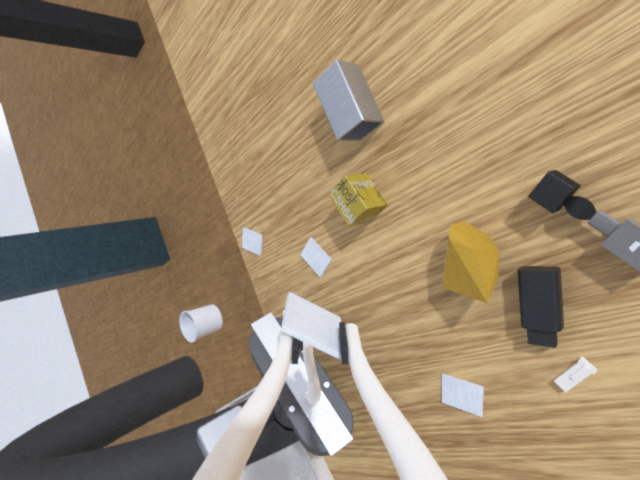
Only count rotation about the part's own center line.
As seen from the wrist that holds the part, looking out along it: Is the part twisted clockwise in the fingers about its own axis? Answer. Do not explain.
yes
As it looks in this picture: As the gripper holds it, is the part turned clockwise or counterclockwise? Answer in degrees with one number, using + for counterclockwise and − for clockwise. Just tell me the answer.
-28.3
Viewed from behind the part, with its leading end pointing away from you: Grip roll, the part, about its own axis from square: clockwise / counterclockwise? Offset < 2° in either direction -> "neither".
clockwise
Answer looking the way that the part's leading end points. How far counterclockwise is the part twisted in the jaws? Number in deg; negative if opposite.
-28.3
